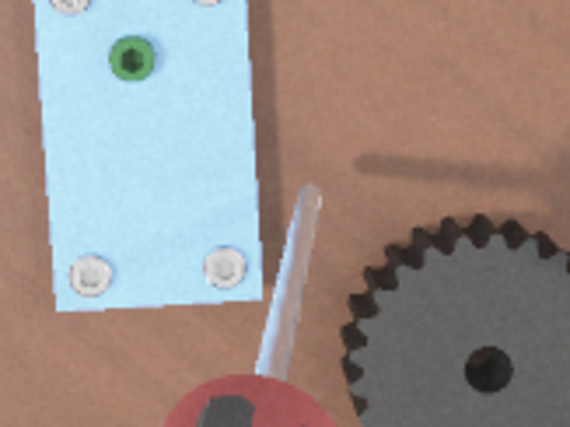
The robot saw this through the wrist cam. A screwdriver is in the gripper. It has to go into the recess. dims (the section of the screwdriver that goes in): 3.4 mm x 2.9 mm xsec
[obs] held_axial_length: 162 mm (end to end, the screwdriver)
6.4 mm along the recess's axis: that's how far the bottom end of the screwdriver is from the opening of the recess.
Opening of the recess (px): (132, 60)
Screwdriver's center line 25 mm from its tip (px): (297, 251)
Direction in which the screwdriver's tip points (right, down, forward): [0.18, -0.19, 0.97]
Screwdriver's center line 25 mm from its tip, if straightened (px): (329, 238)
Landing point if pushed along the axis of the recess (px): (305, 184)
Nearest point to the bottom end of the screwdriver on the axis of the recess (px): (131, 67)
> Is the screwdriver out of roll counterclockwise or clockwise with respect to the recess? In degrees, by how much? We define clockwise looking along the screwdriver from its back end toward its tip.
Hard to tell from this view: somewhere between 24.0° clockwise and 11.0° counterclockwise. A closer look or another angle would help.
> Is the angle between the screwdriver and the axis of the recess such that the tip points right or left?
Right
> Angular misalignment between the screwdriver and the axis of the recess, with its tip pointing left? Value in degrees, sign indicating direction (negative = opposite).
-9.3
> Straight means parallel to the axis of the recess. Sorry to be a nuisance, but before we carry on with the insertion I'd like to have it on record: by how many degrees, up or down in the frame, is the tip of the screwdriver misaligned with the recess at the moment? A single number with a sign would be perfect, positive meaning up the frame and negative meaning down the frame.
+4.4°
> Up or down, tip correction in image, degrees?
Down 4.4°
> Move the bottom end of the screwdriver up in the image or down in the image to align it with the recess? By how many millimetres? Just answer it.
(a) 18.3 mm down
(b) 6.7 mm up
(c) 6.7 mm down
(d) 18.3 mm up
d
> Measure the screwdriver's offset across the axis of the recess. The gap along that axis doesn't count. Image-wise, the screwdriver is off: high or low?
Low
